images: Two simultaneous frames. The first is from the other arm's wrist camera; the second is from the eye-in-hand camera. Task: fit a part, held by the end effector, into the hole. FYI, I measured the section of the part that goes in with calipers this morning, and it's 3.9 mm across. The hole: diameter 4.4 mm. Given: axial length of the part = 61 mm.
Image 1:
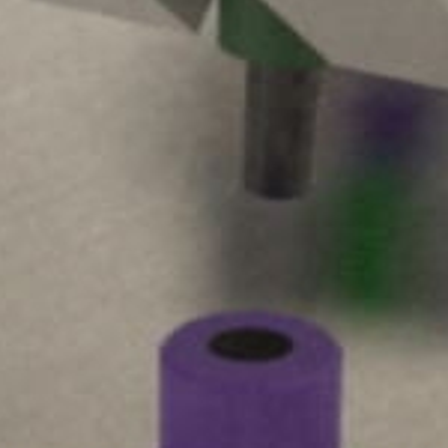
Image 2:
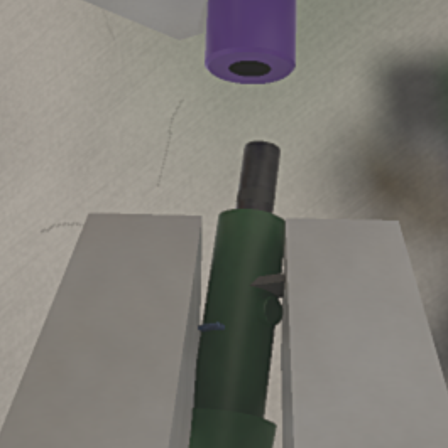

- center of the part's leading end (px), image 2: (262, 147)
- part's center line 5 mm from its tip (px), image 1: (282, 95)
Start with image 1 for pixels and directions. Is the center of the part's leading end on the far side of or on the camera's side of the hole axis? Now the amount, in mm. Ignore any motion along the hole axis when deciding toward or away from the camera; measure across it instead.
far side, 4.3 mm
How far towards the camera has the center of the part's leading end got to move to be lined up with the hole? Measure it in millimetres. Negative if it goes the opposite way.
4.3
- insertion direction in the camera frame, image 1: [-0.01, 0.95, 0.31]
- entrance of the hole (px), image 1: (250, 344)
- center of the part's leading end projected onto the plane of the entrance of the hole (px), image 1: (274, 310)
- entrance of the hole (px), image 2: (249, 68)
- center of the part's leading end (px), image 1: (276, 184)
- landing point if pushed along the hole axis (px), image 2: (264, 84)
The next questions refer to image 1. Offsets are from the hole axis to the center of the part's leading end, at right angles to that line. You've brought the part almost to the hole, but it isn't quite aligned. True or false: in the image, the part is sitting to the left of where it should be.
False
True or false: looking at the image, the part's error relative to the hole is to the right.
True
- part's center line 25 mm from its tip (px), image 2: (229, 396)
